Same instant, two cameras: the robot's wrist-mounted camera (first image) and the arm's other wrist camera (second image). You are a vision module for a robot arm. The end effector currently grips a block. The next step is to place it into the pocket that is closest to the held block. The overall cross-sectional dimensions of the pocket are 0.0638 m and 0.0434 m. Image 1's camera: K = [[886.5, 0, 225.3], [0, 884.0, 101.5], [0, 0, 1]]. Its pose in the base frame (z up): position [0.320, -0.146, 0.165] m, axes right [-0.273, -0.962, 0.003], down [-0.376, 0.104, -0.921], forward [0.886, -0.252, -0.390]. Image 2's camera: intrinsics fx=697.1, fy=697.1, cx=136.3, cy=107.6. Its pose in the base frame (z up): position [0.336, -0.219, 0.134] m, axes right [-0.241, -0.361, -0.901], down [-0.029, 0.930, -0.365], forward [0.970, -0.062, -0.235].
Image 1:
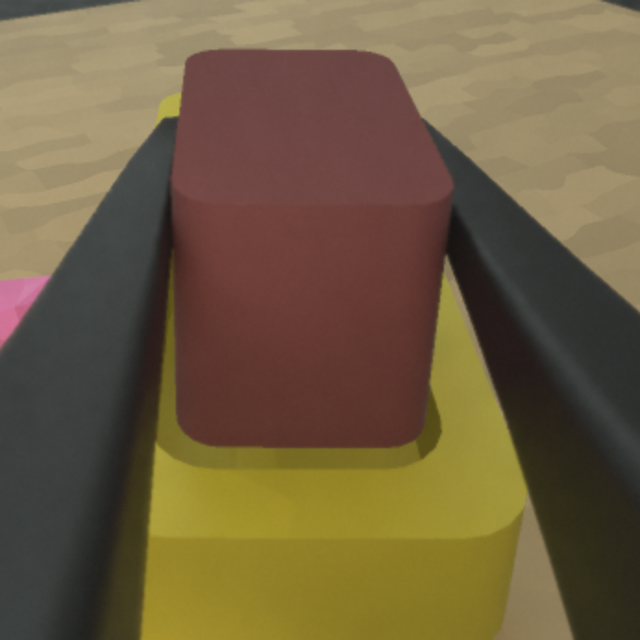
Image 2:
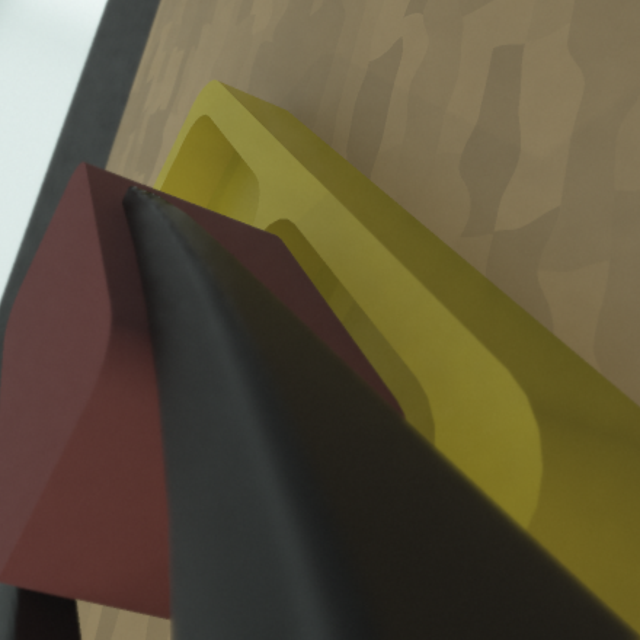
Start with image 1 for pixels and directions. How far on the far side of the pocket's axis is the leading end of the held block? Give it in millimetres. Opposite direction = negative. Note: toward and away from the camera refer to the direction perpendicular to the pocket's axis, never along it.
-1.8
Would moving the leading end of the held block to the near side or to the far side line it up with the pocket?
Far side
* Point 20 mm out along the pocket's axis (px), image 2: [169, 364]
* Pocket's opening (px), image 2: [279, 399]
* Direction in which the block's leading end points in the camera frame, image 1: [-0.01, 0.92, 0.39]
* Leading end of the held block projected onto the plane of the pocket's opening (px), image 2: [285, 403]
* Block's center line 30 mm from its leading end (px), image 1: [296, 163]
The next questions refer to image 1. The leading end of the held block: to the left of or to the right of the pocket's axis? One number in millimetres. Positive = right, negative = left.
0.8
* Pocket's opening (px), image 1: [285, 325]
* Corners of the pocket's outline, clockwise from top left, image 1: [169, 228], [381, 229], [456, 469], [142, 469]
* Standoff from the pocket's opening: 2.2 mm
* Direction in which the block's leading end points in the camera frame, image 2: [0.90, 0.37, 0.24]
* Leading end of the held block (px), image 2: [273, 400]
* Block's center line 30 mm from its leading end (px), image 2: [99, 345]
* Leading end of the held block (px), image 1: [290, 322]
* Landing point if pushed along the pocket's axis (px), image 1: [289, 332]
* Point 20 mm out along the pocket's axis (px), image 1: [288, 225]
